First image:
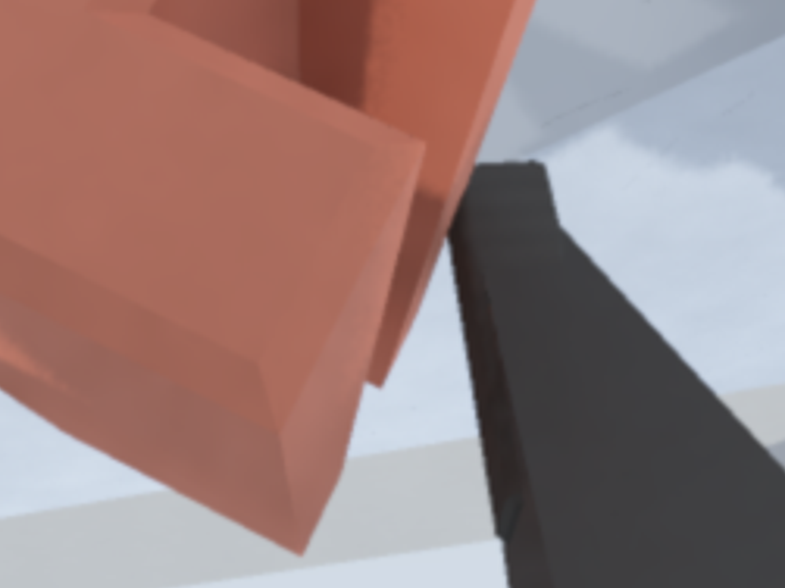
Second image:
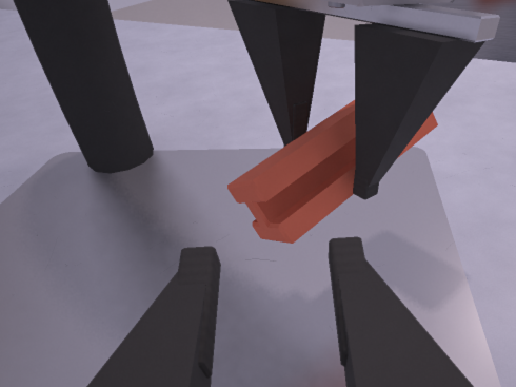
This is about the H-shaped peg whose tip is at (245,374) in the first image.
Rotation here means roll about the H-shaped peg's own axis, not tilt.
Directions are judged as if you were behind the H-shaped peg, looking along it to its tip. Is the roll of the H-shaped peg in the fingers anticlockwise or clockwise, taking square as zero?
Clockwise
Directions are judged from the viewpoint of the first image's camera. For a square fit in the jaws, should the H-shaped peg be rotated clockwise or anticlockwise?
Anticlockwise
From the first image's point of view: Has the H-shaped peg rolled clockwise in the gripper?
Yes
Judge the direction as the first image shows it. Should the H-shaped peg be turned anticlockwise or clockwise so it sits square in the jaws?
Anticlockwise
